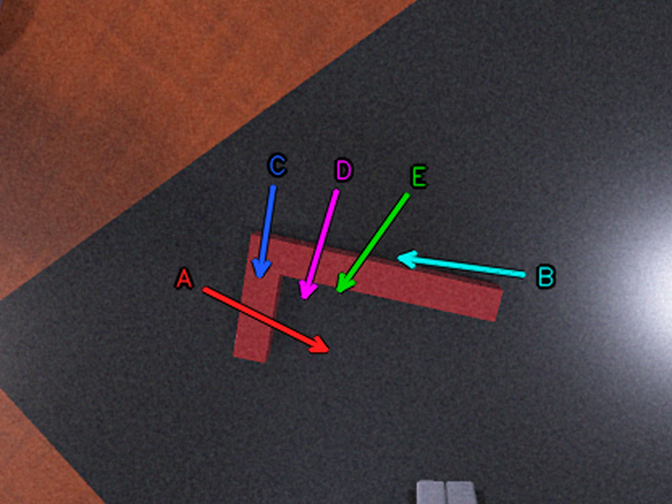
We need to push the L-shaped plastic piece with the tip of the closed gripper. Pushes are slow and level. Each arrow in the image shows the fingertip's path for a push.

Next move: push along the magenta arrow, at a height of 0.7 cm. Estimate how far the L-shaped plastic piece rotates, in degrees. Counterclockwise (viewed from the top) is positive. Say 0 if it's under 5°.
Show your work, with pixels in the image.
The push goes from [336, 191] to [304, 296].
In the image, it goes mostly down.
The center of mass is at [343, 286].
The push's line passes left of the center of mass.
Pushing down, left of the center of mass, turns it counterclockwise.
Answer: 26
